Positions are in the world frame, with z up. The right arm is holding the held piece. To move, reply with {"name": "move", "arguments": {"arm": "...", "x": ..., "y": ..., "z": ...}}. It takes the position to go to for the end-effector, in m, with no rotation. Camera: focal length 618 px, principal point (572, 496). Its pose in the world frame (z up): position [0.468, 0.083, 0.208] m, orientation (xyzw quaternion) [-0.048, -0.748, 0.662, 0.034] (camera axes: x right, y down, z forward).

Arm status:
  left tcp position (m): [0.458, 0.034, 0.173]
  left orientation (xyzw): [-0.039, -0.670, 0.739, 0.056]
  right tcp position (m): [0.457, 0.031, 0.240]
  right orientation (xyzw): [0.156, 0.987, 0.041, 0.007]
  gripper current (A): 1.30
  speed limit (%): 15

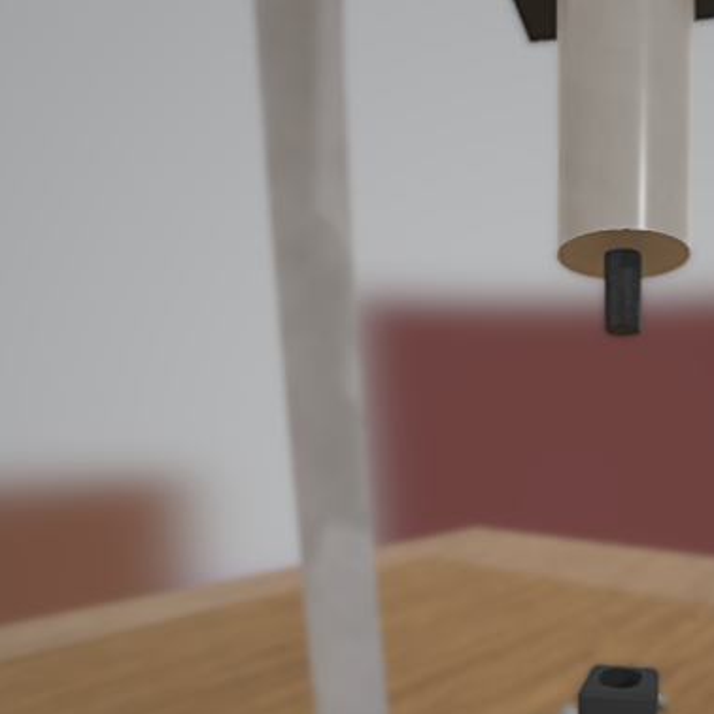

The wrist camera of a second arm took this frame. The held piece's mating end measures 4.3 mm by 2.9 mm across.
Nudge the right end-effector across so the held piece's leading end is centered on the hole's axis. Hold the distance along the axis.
{"name": "move", "arguments": {"arm": "right", "x": 0.457, "y": 0.031, "z": 0.240}}

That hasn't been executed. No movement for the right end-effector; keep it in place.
{"name": "move", "arguments": {"arm": "right", "x": 0.457, "y": 0.031, "z": 0.240}}
